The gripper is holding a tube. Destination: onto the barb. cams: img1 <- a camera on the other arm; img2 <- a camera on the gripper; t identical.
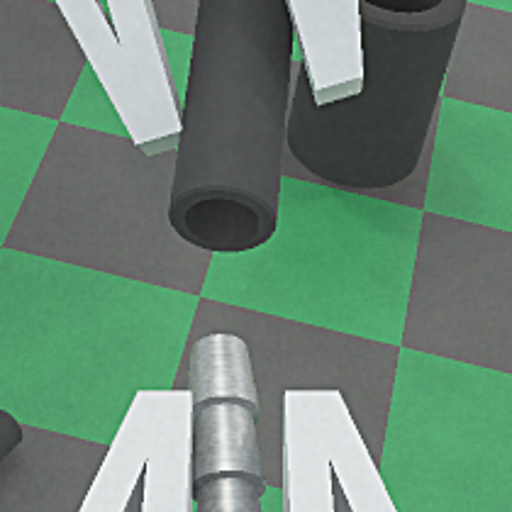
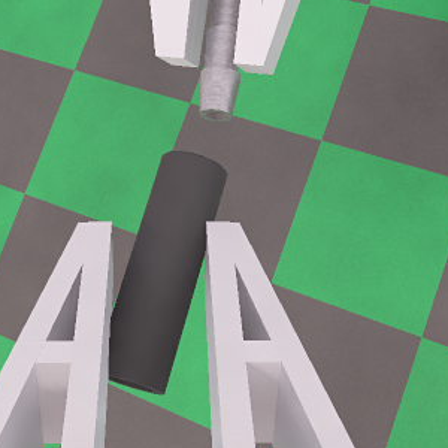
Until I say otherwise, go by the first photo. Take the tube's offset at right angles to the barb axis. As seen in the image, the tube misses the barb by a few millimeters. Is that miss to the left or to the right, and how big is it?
To the right, 1.0 mm
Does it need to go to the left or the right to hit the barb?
left
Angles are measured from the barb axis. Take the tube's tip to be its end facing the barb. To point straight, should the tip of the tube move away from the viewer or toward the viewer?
toward
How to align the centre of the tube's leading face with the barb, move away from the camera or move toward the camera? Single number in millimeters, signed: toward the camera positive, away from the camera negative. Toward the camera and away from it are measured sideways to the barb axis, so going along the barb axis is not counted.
-5.5
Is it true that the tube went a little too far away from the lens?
No
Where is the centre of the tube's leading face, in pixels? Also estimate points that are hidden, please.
(222, 222)
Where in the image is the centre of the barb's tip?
(219, 350)
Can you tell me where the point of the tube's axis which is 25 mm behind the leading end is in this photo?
(245, 19)
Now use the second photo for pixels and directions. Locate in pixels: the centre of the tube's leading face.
(195, 164)
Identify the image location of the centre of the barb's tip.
(215, 115)
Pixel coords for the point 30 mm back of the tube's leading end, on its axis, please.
(131, 375)
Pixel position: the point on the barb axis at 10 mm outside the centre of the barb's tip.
(207, 179)
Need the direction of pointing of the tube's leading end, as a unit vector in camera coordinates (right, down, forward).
[0.28, -0.89, 0.35]
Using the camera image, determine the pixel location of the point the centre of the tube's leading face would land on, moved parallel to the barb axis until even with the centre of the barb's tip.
(204, 100)
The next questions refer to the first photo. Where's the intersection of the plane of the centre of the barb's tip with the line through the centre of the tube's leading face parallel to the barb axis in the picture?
(228, 312)
